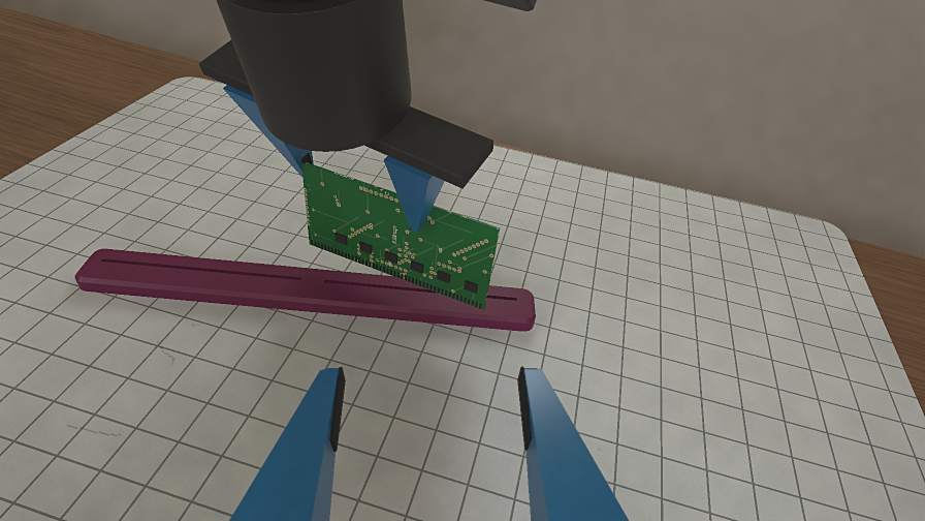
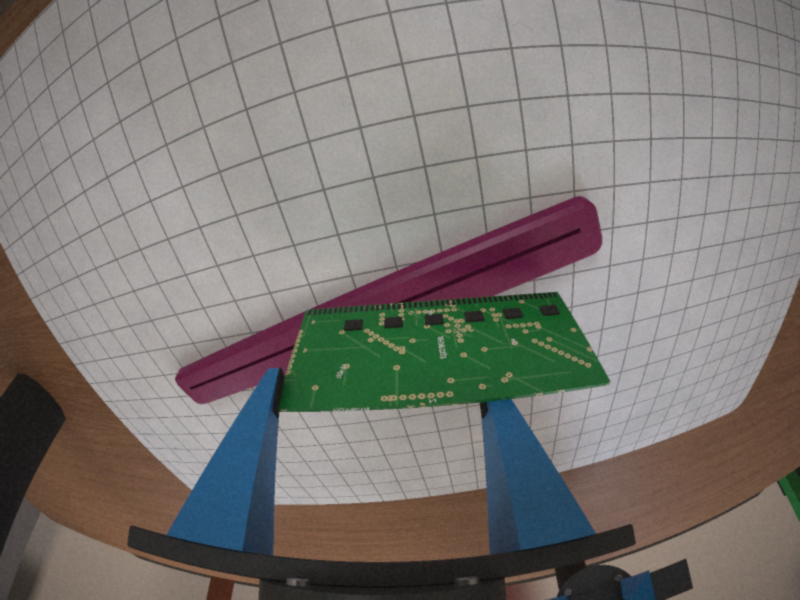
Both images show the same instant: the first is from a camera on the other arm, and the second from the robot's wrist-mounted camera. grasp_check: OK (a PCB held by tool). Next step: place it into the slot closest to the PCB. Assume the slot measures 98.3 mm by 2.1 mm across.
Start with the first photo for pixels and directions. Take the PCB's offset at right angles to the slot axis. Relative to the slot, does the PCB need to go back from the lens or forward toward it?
Forward toward the lens, 1 mm.

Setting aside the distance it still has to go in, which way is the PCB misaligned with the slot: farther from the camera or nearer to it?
Farther

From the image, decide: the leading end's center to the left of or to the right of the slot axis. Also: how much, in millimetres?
left, 14 mm

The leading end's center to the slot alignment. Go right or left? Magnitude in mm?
right, 14 mm
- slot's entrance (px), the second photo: (466, 276)

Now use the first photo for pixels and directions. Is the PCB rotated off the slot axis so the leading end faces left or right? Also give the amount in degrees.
0°
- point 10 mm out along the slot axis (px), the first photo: (422, 275)
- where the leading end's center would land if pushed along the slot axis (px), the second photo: (432, 290)
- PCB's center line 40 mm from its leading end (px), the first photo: (395, 210)
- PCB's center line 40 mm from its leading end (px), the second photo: (445, 379)

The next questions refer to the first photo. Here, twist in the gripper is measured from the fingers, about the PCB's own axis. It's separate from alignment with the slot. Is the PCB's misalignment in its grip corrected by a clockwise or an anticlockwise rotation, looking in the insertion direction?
Clockwise

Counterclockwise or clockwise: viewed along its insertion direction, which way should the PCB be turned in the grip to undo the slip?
It should be turned clockwise in the grip.
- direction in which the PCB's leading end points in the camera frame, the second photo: [-0.01, -0.56, 0.83]
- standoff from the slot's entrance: 8 mm

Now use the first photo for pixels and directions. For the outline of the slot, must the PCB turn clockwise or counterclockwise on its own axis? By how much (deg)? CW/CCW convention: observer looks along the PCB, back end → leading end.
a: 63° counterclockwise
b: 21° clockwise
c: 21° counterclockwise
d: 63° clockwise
c
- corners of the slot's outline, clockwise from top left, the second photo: (358, 318), (575, 229), (576, 234), (361, 321)
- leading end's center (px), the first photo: (393, 275)
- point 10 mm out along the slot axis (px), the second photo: (470, 290)
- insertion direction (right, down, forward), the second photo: [-0.01, -0.56, 0.83]
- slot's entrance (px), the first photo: (421, 290)
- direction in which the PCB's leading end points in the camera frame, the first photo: [-0.10, 0.75, 0.65]
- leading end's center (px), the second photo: (434, 302)
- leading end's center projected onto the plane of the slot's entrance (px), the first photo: (393, 287)

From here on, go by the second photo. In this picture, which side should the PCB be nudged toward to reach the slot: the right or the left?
It should be nudged toward the right.

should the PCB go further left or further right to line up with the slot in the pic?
further right
